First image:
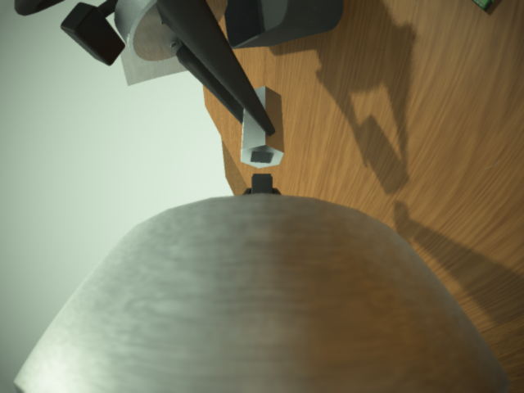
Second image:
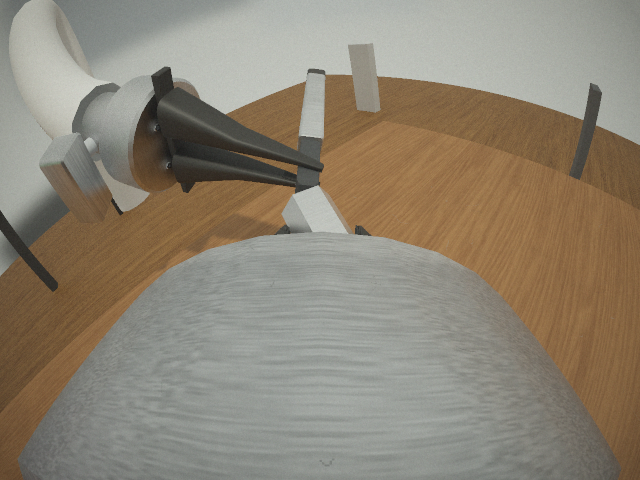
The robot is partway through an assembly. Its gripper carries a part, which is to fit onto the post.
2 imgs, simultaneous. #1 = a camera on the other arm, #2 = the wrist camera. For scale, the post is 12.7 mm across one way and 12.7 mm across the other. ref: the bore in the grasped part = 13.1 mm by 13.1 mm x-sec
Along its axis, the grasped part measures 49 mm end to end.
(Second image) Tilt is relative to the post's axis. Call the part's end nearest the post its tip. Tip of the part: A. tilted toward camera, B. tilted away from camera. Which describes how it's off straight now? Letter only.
A
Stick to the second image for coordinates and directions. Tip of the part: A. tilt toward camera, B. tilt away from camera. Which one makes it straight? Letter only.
B
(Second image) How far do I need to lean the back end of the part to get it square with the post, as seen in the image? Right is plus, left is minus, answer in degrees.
-28°
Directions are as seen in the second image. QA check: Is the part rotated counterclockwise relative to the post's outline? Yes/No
Yes
